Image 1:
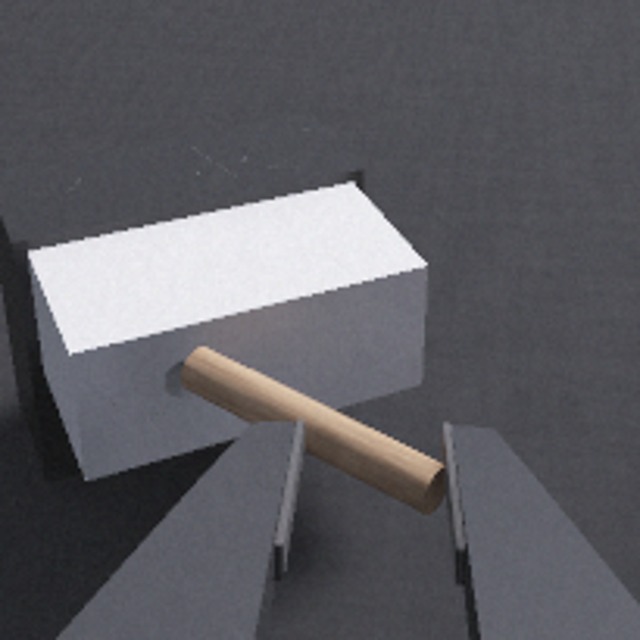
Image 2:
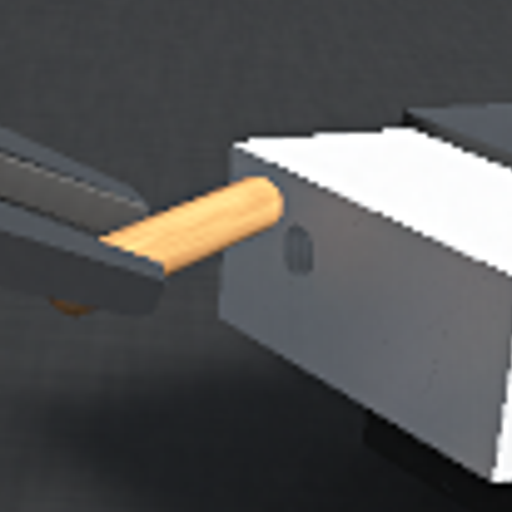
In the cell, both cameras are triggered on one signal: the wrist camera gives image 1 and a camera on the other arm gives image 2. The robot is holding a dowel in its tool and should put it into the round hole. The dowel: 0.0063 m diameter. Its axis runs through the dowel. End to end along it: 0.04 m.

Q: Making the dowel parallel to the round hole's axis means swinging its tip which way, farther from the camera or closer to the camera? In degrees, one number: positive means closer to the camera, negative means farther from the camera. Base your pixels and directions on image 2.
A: 27.5
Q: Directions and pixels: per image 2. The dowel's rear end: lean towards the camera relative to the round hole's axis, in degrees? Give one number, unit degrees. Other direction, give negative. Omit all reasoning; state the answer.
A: 27.5
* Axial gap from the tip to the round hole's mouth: 6 mm
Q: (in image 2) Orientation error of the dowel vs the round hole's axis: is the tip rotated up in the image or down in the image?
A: Up
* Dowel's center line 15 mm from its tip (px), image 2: (193, 231)
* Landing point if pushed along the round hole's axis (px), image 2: (303, 199)
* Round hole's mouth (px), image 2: (298, 252)
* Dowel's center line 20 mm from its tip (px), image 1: (310, 426)
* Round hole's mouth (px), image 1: (185, 378)
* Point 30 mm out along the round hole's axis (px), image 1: (258, 517)
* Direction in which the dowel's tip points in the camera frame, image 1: [-0.81, -0.30, 0.50]
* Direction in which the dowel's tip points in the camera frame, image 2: [0.43, -0.30, 0.85]
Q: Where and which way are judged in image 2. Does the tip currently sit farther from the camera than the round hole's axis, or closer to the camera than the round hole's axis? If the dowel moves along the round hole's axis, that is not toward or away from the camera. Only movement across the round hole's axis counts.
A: Closer
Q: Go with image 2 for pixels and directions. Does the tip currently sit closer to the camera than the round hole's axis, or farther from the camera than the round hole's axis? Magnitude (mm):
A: 2 mm closer
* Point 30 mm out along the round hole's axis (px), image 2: (74, 278)
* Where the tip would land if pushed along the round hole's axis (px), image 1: (182, 342)
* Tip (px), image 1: (196, 368)
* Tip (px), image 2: (257, 203)
